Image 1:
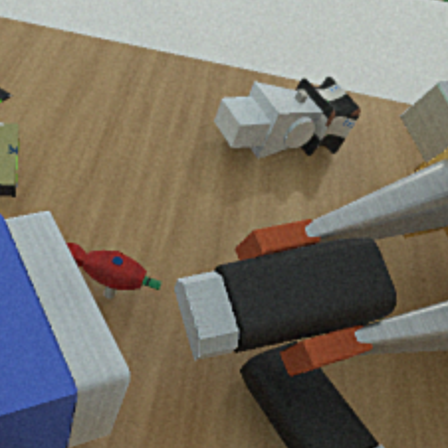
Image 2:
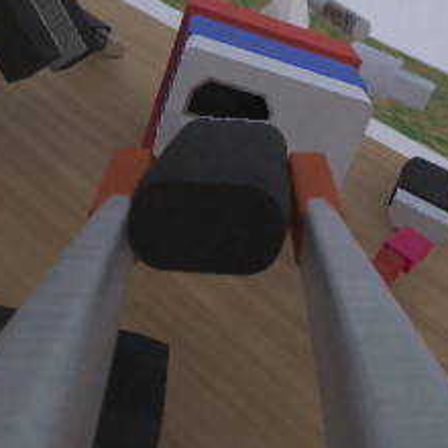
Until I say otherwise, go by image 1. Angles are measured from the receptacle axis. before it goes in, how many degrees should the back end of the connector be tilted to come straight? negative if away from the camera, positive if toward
-13.6°
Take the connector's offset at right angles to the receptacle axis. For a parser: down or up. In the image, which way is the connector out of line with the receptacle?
up
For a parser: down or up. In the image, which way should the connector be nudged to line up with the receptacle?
down
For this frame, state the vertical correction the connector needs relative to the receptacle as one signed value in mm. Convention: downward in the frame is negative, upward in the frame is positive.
-1 mm
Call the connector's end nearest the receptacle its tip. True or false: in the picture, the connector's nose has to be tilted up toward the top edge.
False
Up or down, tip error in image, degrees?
Up 3.1°
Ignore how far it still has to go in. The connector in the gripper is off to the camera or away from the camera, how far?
To the camera, 2 mm.
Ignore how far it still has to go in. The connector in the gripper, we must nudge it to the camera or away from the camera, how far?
Away from the camera, 2 mm.
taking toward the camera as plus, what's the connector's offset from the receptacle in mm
+2 mm
